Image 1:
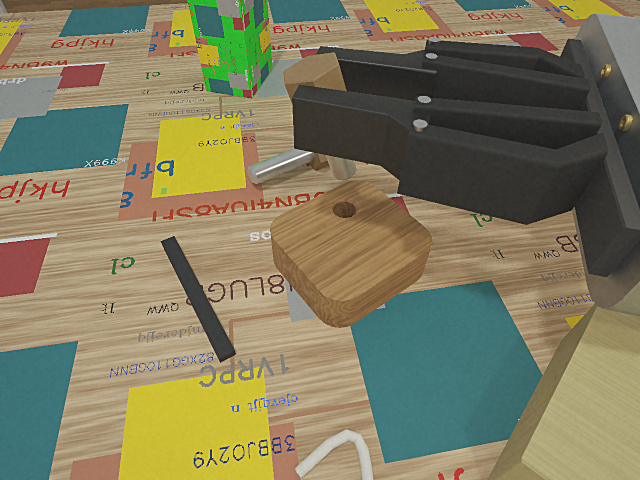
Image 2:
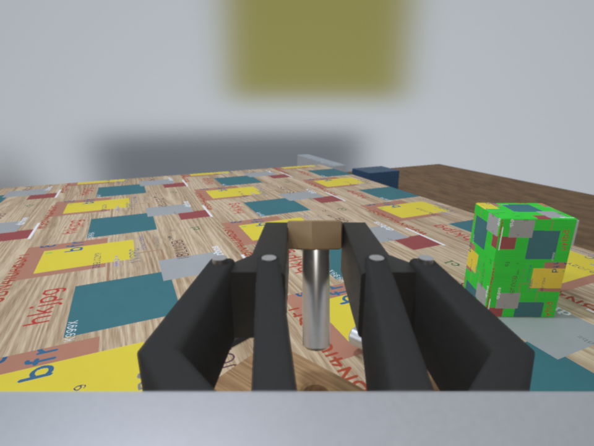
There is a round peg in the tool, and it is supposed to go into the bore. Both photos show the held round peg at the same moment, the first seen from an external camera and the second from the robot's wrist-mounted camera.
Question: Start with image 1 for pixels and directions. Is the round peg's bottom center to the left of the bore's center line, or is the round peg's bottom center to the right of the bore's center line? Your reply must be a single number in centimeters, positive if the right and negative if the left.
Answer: -0.07
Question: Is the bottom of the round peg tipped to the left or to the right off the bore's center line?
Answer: right
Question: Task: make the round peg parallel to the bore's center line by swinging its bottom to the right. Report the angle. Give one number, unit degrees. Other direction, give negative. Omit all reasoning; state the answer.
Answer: -18
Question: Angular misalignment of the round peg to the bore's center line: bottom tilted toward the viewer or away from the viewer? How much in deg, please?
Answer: toward, 3 degrees
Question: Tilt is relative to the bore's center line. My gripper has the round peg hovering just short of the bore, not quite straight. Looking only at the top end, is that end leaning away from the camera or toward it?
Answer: Away from the camera.
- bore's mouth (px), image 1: (344, 208)
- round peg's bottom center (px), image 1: (345, 174)
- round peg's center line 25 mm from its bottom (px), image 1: (330, 128)
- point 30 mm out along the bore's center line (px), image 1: (347, 161)
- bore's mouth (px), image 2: (316, 392)
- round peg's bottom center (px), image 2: (316, 347)
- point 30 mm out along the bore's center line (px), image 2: (317, 332)
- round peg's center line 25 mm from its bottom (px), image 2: (316, 287)
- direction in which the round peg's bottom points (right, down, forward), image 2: [0.00, 1.00, -0.01]
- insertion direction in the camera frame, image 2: [0.00, 0.95, 0.31]
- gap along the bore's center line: 2.23 cm
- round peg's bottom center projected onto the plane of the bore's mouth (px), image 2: (315, 391)
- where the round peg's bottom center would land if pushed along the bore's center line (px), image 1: (343, 208)
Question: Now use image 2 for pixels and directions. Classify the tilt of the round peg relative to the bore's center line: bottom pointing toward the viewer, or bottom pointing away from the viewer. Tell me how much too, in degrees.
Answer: toward, 19 degrees
